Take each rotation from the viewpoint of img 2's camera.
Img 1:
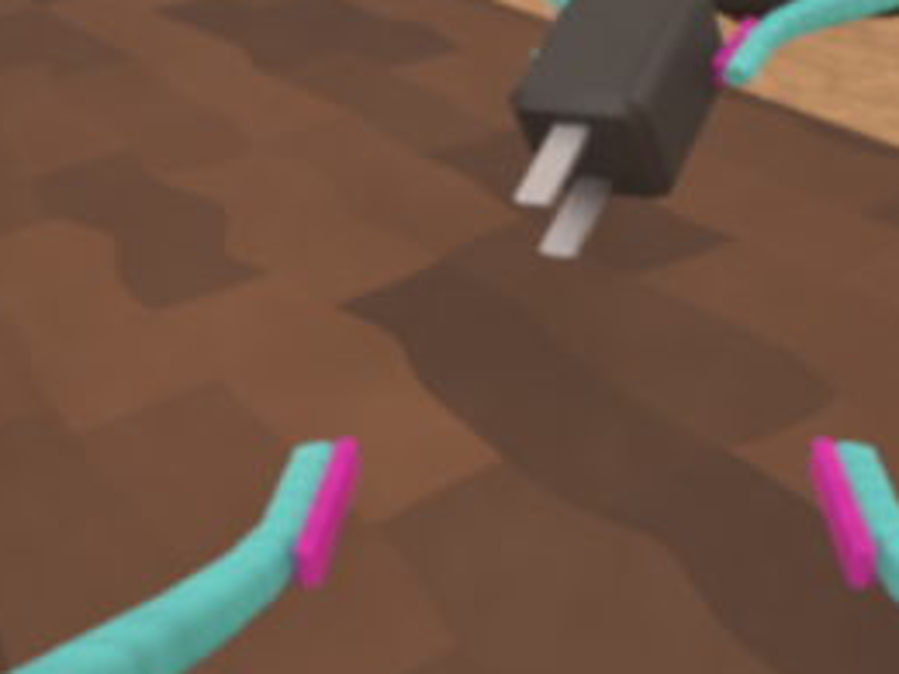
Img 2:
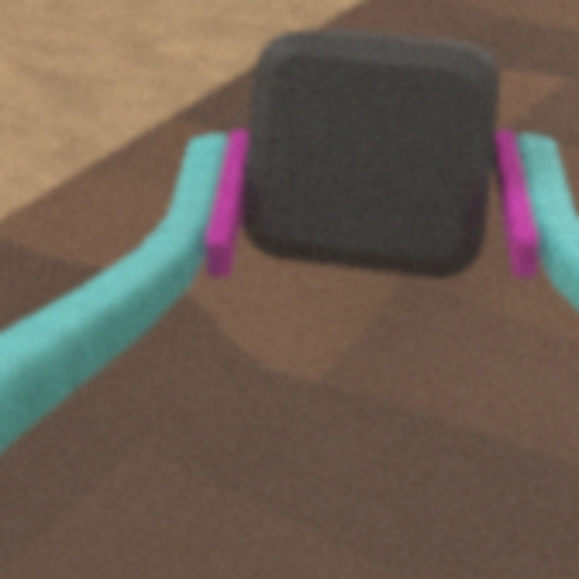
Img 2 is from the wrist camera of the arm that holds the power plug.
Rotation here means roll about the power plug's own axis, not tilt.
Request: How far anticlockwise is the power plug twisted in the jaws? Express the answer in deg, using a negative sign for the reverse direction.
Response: -6
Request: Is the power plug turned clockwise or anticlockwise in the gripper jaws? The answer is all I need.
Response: Clockwise
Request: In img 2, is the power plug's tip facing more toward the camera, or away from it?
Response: Away
